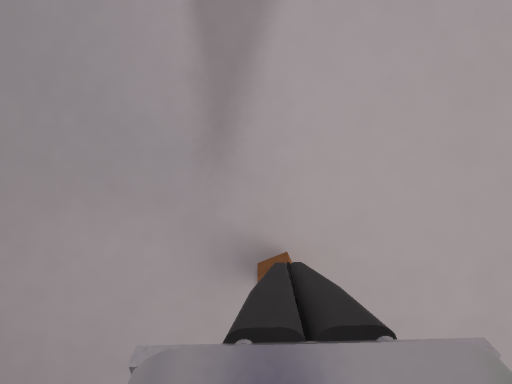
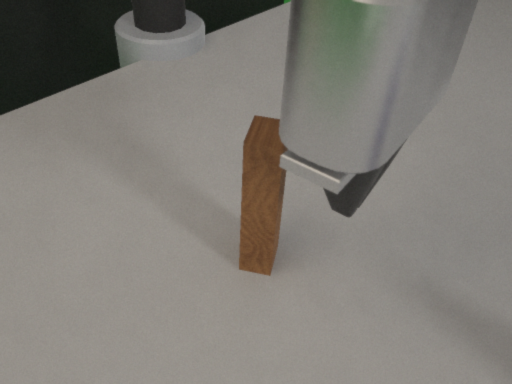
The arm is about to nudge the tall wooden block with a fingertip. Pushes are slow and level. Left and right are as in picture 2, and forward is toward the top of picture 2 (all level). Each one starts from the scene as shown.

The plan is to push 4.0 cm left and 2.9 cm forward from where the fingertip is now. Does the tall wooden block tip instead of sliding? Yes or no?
Yes

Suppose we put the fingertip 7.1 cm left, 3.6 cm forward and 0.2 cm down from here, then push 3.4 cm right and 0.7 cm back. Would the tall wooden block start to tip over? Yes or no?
Yes

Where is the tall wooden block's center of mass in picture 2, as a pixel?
(263, 201)
